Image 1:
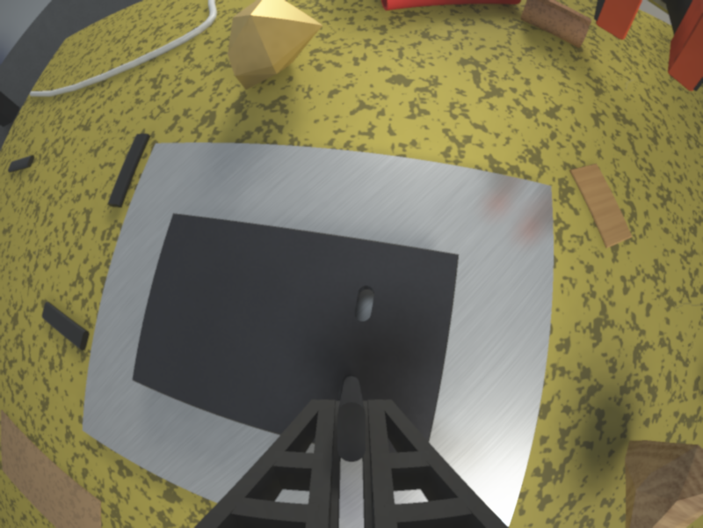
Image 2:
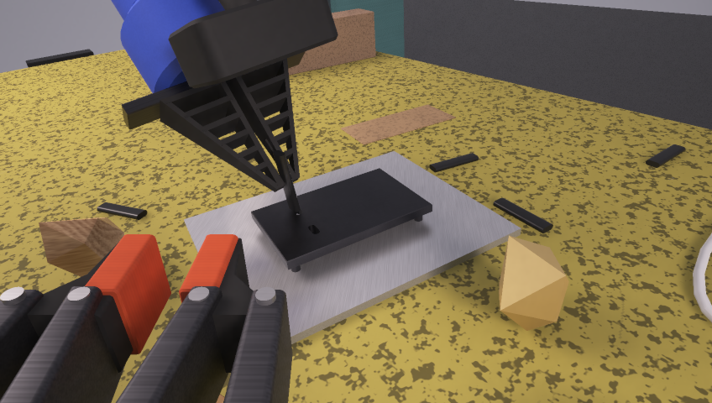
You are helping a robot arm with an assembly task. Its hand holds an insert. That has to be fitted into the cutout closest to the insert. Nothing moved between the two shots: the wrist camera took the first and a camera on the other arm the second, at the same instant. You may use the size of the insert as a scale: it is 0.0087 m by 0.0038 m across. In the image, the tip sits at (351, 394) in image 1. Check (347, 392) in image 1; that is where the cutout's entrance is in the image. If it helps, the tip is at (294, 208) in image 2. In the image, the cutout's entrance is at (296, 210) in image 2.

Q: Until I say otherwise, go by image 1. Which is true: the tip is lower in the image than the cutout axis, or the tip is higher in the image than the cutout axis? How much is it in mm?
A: 0 mm
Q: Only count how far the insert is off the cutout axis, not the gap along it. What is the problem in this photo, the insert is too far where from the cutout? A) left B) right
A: B
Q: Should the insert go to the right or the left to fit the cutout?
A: It should go to the left.
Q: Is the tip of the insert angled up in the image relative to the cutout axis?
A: yes
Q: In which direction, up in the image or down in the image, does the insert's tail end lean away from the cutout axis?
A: down
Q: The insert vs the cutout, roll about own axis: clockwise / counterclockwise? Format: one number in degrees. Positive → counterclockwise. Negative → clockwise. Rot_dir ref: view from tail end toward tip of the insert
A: 10.7
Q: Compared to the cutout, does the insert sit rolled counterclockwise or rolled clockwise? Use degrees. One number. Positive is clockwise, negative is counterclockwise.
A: -10.7
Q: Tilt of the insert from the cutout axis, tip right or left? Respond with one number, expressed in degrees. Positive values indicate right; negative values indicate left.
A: -5.0
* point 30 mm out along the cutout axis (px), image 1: (328, 414)
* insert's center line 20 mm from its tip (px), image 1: (351, 410)
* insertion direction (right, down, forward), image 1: [0.09, 0.26, 0.96]
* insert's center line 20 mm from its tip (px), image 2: (285, 178)
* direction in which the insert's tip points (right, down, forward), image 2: [0.15, 0.82, 0.55]
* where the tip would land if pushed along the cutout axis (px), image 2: (295, 211)
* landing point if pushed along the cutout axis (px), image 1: (352, 393)
